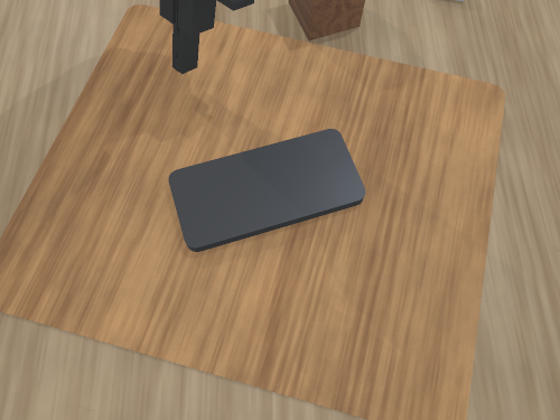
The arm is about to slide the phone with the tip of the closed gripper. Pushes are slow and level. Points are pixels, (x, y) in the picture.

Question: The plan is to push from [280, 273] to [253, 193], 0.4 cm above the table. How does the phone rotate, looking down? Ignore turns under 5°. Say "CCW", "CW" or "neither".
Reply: CW
